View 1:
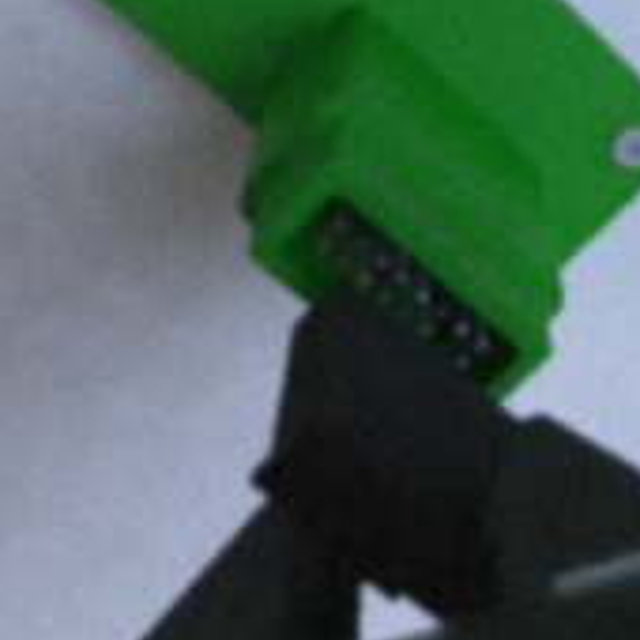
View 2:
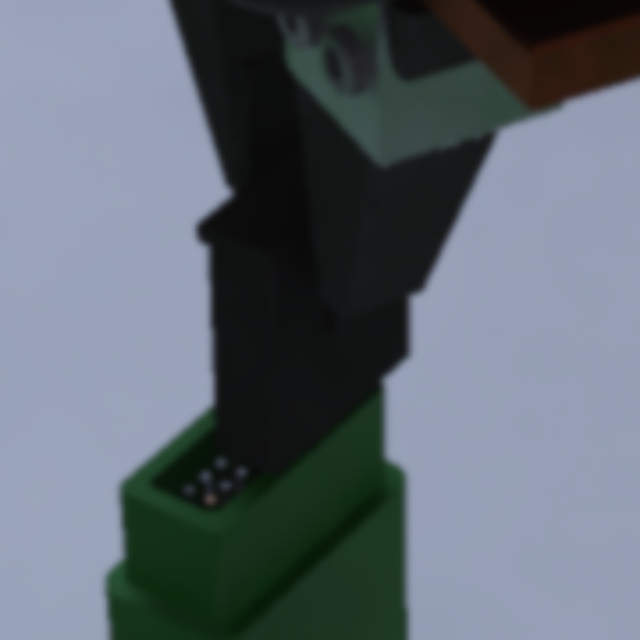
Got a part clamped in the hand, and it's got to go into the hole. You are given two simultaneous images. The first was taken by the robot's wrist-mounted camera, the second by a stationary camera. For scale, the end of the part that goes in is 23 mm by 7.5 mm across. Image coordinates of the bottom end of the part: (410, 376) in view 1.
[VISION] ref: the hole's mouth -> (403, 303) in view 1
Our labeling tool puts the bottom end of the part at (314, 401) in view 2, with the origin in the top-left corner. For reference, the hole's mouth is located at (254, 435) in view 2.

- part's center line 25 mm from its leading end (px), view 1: (405, 529)
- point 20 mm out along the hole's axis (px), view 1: (400, 410)
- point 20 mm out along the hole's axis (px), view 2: (247, 268)
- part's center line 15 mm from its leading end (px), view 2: (312, 277)
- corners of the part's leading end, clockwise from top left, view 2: (212, 449), (351, 328), (414, 355), (276, 478)
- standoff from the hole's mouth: 2.9 mm
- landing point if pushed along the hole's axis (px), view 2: (315, 425)
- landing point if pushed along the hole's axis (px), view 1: (410, 362)

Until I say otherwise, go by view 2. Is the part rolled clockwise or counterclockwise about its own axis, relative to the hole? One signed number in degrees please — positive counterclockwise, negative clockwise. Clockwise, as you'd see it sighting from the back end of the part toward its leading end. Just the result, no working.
0.3

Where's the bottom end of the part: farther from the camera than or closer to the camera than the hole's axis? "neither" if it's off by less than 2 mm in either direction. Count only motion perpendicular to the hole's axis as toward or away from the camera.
neither

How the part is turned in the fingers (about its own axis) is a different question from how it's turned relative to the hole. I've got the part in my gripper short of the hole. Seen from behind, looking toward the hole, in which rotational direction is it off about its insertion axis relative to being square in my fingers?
Counter-clockwise

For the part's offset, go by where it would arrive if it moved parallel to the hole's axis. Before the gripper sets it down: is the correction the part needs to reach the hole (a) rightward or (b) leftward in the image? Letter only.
b

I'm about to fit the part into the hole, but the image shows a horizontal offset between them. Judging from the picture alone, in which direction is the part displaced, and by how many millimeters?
Right, 6.0 mm.

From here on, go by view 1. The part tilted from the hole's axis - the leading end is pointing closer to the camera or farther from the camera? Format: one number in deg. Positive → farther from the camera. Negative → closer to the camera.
-0.5
